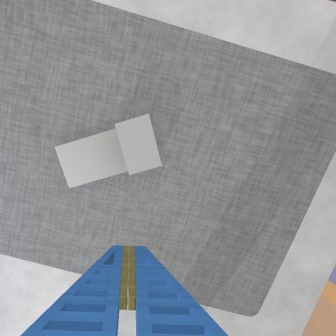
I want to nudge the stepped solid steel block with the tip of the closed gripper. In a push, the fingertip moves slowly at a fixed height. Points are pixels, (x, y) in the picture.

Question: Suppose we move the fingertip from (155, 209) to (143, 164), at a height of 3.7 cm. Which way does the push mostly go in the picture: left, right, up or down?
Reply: up

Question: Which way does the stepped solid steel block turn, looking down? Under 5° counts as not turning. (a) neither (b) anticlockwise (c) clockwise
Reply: b
